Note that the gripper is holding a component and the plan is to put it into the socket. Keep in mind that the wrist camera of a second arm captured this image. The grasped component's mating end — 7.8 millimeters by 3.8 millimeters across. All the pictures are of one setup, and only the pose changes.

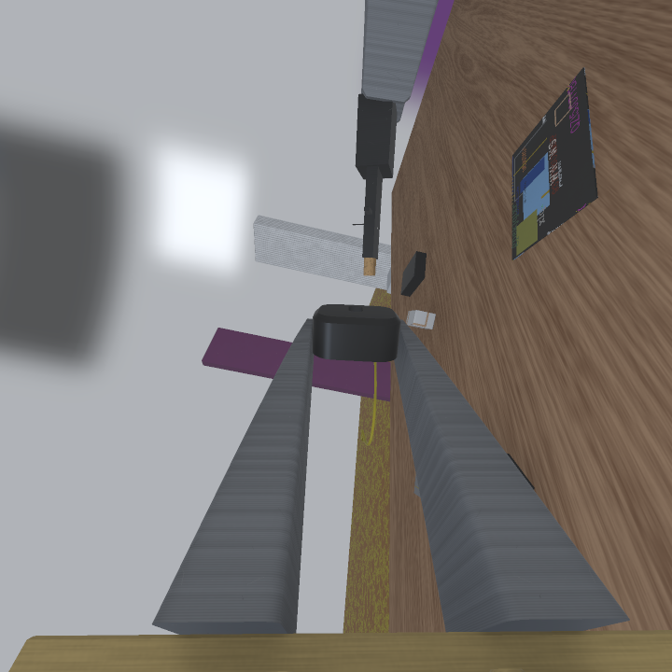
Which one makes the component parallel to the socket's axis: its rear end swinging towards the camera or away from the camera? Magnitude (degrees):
towards, 7.2 deg

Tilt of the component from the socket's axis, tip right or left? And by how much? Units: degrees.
right, 1.0 deg

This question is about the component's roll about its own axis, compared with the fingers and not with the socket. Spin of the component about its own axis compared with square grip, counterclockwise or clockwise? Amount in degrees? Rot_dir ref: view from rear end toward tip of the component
clockwise, 14.1 deg
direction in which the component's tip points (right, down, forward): [-0.03, 0.98, 0.21]

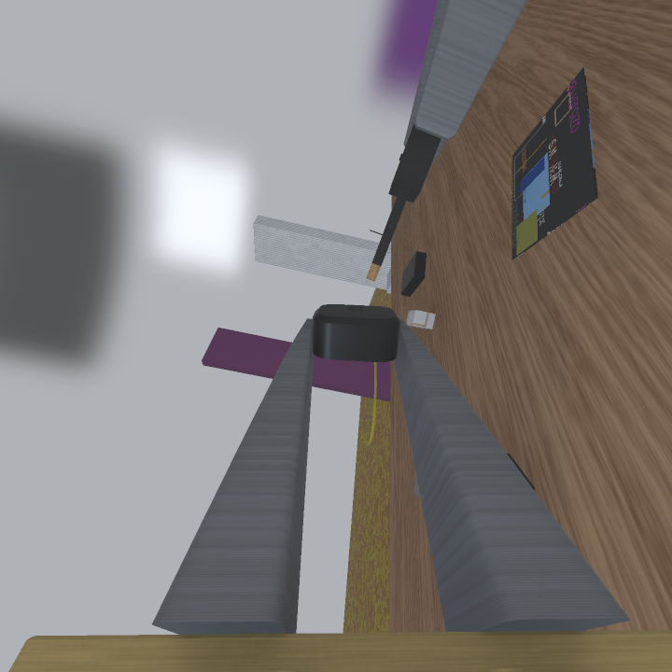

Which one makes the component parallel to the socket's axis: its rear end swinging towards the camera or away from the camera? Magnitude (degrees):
towards, 9.0 deg

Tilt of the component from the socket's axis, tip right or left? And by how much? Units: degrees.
left, 17.0 deg

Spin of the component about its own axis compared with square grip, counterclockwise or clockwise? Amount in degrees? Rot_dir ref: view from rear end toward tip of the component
clockwise, 3.9 deg
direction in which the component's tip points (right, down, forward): [-0.34, 0.92, 0.20]

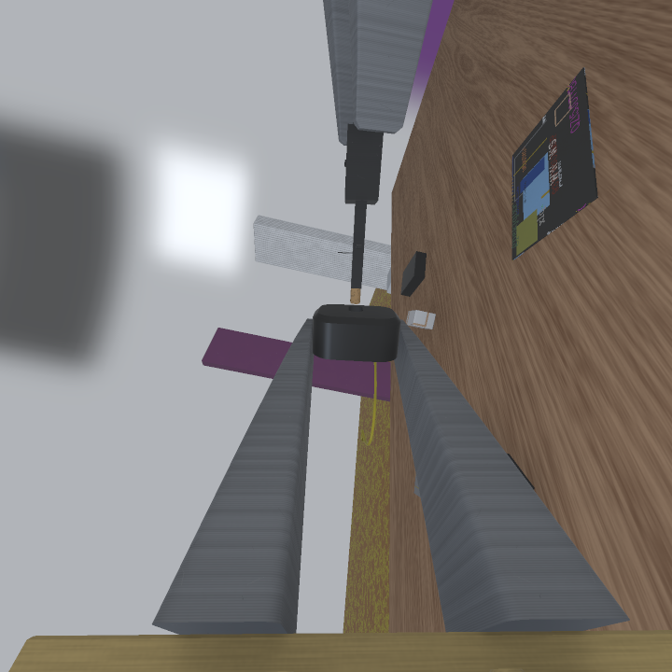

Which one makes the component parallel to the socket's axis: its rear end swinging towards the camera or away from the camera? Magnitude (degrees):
away, 0.1 deg

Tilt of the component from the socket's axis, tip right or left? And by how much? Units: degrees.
right, 0.1 deg

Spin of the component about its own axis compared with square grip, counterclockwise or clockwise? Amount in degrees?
clockwise, 16.2 deg
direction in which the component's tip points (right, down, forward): [-0.03, 0.94, 0.33]

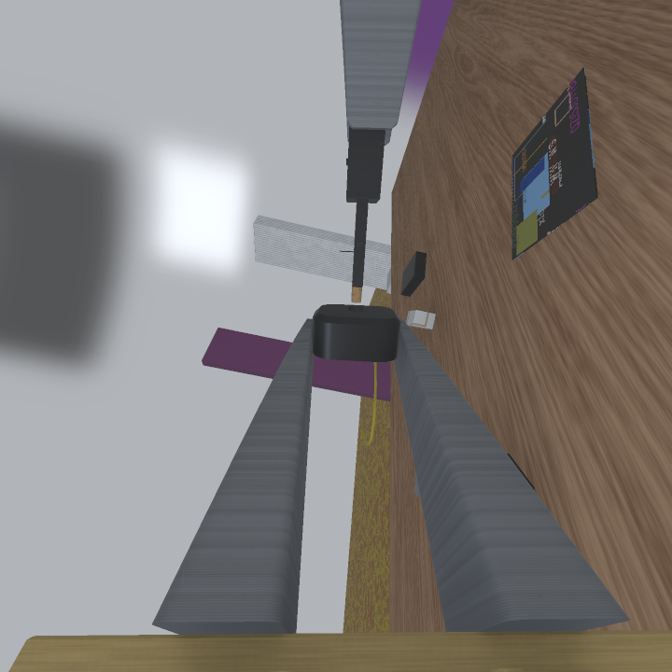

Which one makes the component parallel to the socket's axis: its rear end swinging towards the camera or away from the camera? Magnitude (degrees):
0.0 deg

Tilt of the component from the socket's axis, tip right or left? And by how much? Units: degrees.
0.0 deg

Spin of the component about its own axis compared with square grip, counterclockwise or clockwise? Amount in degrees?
0.0 deg
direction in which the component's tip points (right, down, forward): [-0.04, 0.94, 0.33]
